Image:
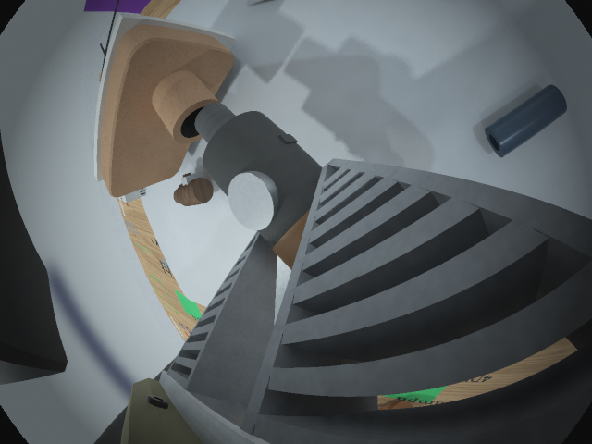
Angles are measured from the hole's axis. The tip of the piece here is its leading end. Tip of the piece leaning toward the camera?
No

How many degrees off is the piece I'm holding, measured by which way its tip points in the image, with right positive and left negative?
-4°

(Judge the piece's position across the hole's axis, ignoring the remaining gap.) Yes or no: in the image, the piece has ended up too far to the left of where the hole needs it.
No

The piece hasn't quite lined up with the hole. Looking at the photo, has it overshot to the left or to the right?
It has overshot to the right.

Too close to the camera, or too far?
Too close.
